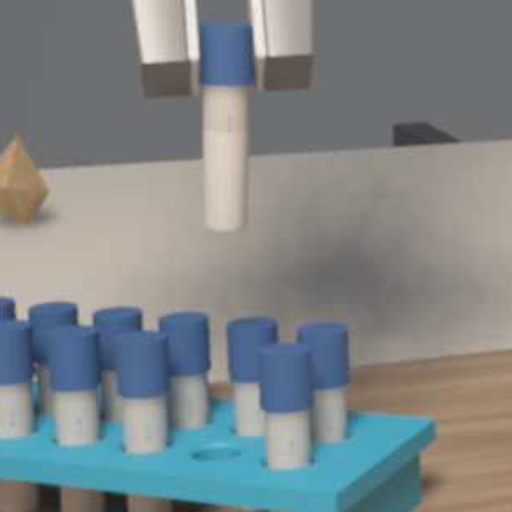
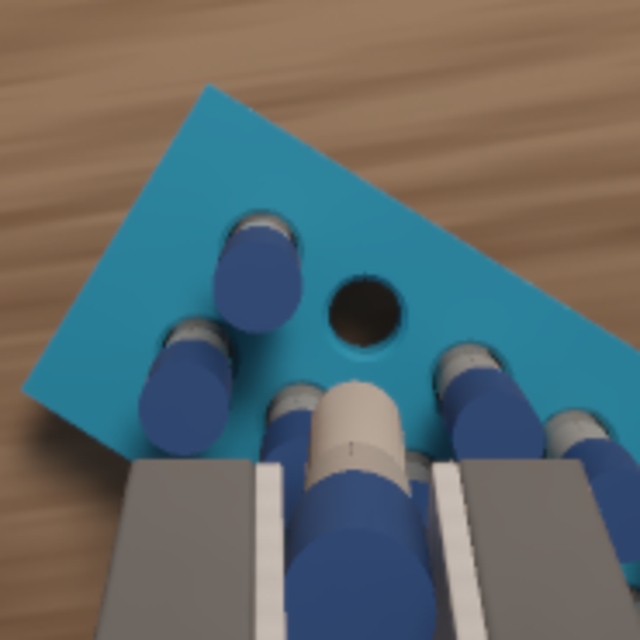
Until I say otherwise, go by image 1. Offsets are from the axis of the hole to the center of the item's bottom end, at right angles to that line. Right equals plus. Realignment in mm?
-3 mm
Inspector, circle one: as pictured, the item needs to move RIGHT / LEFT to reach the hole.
Left
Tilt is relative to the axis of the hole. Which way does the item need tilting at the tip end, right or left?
Right
